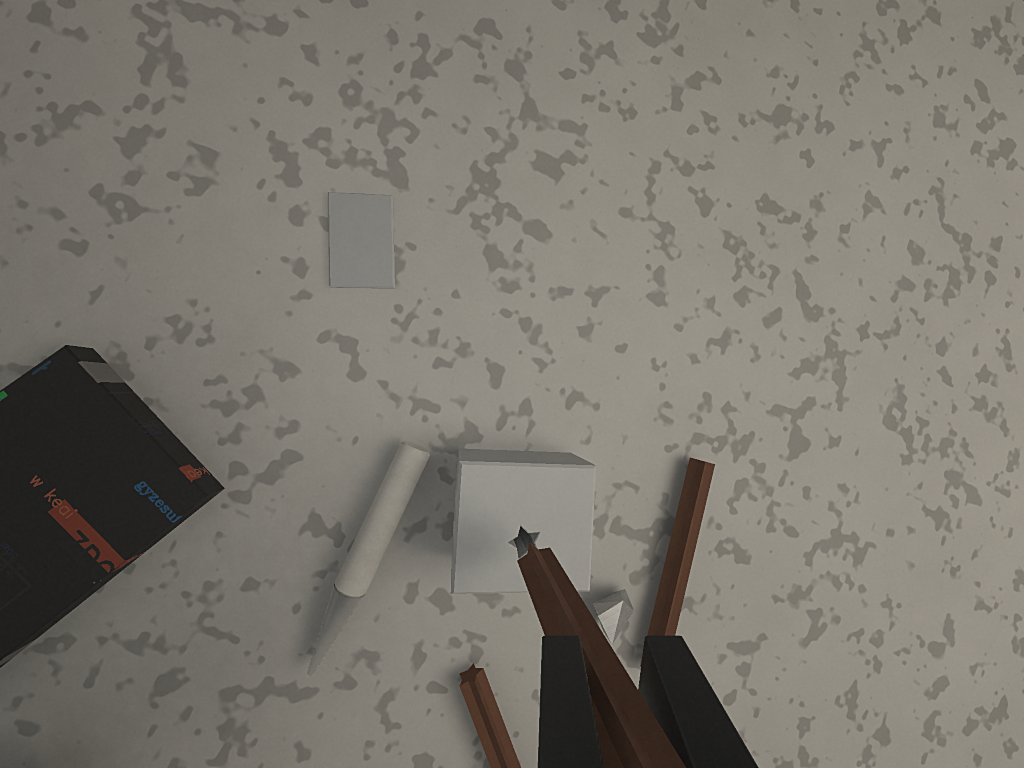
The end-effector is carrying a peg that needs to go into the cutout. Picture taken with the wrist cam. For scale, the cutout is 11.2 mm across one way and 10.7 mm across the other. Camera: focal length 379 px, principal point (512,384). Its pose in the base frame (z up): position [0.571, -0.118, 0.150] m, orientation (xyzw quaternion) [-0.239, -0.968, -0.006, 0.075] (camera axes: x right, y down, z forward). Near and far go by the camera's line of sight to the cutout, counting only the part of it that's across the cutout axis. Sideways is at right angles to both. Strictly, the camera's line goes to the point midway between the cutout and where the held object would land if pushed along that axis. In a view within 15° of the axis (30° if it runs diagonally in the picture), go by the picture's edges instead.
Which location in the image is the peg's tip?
(535,559)
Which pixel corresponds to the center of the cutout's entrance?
(524,542)
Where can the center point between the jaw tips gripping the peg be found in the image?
(607,683)
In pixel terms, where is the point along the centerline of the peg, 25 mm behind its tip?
(557,605)
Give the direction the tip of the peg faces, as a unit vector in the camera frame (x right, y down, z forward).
[-0.15, 0.03, 0.99]
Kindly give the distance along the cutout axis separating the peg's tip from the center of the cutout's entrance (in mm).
15.5
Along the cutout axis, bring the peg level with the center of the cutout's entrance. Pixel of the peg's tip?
(525,539)
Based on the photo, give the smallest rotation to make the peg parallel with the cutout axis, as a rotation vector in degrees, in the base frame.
[0, 0, 0]
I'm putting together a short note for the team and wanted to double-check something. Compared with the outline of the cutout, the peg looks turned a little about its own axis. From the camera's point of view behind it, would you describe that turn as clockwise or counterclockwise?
Counterclockwise
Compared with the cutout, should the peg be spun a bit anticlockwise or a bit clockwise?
clockwise
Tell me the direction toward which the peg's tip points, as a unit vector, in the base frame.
[0.00, 0.00, -1.00]
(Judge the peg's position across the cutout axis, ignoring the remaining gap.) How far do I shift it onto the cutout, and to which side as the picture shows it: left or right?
0.7 mm to the left
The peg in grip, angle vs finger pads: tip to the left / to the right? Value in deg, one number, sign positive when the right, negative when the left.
-8.5
